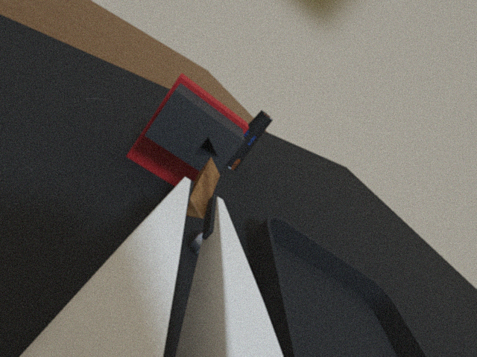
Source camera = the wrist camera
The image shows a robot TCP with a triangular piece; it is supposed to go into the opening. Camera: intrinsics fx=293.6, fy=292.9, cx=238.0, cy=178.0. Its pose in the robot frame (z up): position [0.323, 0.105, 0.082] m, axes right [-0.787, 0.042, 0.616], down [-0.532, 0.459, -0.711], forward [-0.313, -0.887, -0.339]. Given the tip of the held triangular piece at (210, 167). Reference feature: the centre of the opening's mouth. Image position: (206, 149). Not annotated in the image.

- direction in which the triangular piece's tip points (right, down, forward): [0.10, -0.43, 0.90]
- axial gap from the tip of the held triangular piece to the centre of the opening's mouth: 13.4 mm
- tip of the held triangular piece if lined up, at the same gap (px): (205, 160)
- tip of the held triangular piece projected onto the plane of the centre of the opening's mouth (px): (211, 155)
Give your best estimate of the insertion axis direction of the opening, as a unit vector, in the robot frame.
[0.00, -1.00, 0.00]
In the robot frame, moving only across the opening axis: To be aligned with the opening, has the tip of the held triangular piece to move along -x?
no
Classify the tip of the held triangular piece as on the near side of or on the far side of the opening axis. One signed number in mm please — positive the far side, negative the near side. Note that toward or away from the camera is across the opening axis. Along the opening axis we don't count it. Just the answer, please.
3.0
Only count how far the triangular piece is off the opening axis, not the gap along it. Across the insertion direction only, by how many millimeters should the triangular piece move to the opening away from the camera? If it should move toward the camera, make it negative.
-3.0 mm
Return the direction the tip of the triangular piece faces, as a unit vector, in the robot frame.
[-0.13, -0.99, 0.06]
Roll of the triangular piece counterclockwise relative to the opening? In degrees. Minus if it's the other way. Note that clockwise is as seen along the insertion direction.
1
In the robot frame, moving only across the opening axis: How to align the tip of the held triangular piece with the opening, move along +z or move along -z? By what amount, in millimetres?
+z, 1.4 mm
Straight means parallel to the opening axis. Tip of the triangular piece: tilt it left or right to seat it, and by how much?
Left by 9°
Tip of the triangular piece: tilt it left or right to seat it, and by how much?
Left by 9°
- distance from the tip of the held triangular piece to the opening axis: 3.9 mm
